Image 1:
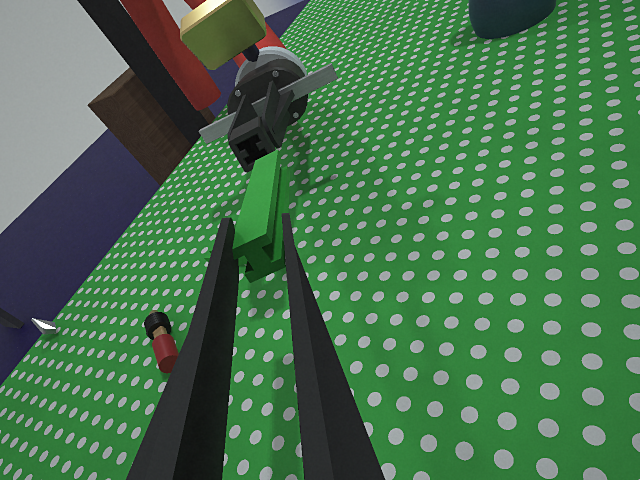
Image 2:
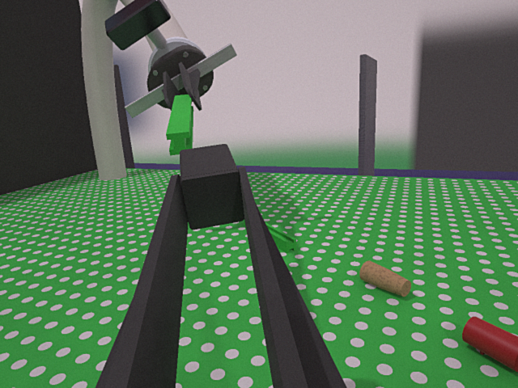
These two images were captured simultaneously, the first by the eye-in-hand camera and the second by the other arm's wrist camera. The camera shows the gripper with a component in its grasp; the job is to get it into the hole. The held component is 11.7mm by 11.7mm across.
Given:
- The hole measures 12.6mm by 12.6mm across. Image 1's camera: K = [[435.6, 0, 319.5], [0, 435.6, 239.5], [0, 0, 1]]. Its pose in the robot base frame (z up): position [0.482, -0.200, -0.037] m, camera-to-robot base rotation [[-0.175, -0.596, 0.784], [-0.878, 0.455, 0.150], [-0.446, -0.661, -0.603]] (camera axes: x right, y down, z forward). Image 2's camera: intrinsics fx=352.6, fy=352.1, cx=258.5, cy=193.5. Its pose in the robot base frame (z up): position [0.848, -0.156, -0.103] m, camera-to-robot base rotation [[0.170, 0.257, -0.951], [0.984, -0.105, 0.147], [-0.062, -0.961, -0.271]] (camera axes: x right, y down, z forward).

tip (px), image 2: (179, 143)
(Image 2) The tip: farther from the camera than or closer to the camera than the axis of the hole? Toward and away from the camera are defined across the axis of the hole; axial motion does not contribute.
farther
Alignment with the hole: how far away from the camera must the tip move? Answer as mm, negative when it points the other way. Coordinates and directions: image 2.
-1.8
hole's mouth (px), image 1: (252, 150)
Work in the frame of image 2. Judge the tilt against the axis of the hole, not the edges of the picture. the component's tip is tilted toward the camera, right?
no
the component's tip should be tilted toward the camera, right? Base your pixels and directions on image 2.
yes
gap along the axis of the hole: 43.0 mm
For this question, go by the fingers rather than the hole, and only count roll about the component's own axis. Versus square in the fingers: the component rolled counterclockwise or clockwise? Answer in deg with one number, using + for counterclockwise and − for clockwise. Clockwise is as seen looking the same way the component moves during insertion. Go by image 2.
24
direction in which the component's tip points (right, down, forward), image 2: [0.15, 0.47, -0.87]
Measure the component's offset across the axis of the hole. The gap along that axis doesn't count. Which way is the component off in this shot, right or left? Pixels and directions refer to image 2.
It's off to the left.
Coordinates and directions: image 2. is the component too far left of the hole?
yes
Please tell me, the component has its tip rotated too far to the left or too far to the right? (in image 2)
Too far to the left.
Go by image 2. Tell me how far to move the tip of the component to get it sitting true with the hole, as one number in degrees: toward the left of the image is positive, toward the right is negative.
-3°
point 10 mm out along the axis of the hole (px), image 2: (205, 160)
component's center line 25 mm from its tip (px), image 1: (269, 184)
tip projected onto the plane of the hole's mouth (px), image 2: (180, 176)
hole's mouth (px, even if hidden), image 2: (207, 169)
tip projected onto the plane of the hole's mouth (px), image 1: (271, 143)
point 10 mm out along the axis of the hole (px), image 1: (251, 155)
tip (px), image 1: (272, 166)
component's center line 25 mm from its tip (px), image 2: (181, 129)
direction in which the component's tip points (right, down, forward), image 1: [-0.05, -0.45, 0.89]
